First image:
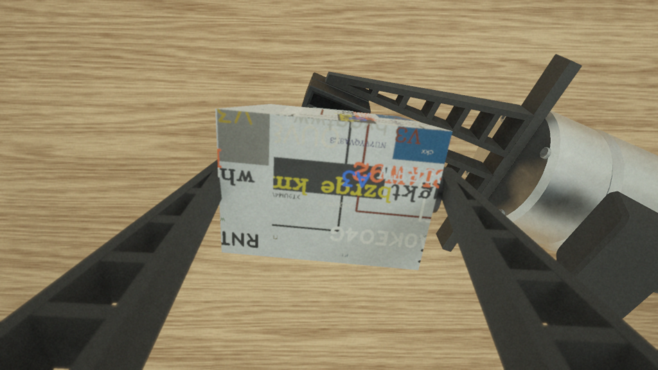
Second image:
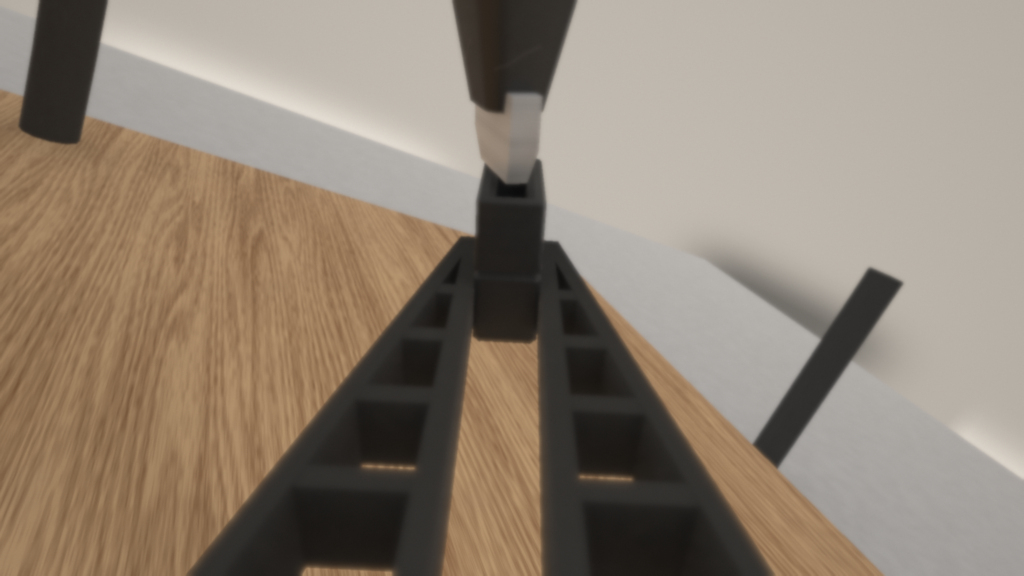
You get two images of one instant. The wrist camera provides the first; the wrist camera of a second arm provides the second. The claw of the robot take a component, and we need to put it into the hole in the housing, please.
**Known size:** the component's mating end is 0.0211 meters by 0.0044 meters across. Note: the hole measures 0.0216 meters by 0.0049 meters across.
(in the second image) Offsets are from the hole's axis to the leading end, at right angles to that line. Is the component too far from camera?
Yes

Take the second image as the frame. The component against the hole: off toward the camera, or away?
away

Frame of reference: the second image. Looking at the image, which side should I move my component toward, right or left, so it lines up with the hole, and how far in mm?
Right, 1.7 mm
